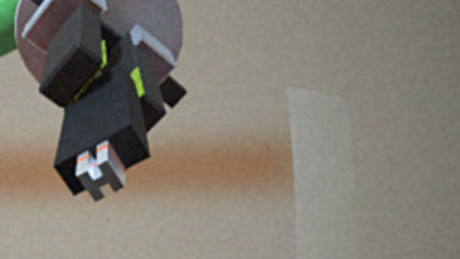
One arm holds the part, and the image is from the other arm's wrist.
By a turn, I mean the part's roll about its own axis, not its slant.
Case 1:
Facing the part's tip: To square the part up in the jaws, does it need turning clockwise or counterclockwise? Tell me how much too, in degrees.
Counterclockwise, 19°
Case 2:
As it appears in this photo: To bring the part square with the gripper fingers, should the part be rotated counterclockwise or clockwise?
Counterclockwise
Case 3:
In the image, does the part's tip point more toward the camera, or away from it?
Toward
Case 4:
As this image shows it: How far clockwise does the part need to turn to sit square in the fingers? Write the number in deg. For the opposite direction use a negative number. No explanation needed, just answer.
-19
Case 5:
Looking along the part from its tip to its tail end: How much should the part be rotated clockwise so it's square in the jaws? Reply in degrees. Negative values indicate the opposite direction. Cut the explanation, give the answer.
-19
